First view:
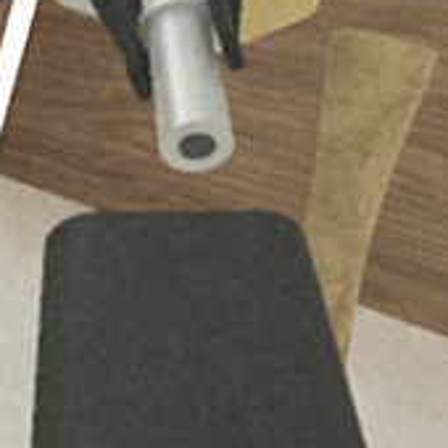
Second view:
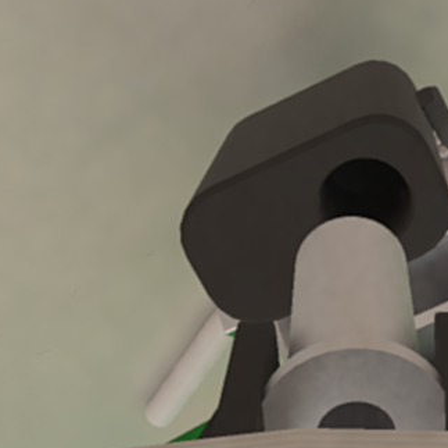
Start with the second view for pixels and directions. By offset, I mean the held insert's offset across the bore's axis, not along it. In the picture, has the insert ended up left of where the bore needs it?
Yes
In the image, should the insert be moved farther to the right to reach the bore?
Yes
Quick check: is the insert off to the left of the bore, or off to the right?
It's off to the left.
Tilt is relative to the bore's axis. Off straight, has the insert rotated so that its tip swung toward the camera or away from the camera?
Toward the camera
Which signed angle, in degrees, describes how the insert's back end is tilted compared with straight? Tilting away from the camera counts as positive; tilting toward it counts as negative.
+5°
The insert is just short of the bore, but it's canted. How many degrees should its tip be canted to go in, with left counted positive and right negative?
-2°
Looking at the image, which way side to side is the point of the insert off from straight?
Left
